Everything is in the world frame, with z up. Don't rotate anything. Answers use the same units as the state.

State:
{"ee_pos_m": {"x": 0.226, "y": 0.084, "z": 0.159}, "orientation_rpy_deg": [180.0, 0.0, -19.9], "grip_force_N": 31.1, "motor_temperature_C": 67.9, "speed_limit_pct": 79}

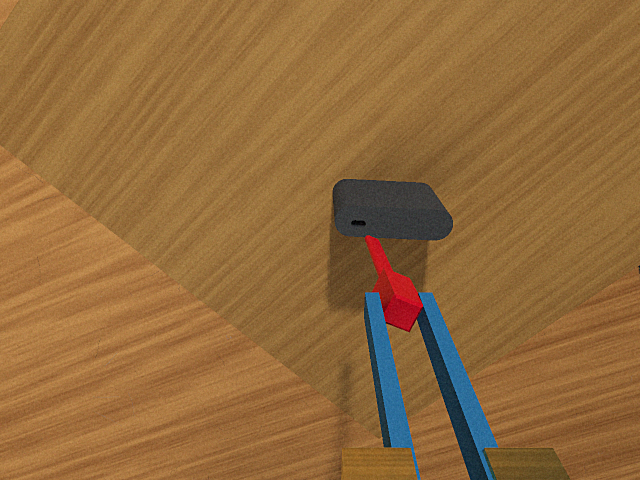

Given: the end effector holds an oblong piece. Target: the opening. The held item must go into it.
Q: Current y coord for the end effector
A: 0.084 m

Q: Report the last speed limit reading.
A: 79%
